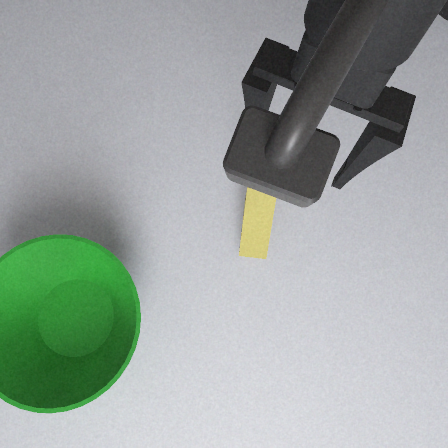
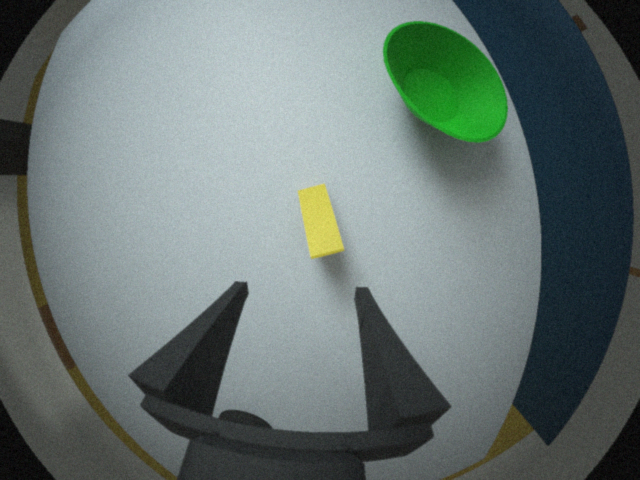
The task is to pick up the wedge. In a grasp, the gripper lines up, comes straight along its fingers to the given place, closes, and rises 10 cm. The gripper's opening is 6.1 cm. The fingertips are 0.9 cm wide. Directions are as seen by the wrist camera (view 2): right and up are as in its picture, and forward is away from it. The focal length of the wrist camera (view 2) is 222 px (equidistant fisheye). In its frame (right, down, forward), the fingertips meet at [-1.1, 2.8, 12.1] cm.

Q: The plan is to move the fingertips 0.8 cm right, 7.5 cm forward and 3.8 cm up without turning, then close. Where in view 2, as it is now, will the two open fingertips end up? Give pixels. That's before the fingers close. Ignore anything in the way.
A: [282, 228] and [351, 230]

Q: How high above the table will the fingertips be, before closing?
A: 0.9 cm

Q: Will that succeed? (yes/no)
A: yes

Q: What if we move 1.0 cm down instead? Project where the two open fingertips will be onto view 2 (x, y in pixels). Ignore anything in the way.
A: [249, 304] and [354, 309]

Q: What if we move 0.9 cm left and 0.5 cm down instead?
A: [234, 295] and [338, 301]

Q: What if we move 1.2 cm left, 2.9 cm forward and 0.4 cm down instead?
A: [245, 283] and [331, 288]

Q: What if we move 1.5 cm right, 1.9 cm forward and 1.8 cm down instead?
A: [280, 309] and [372, 311]
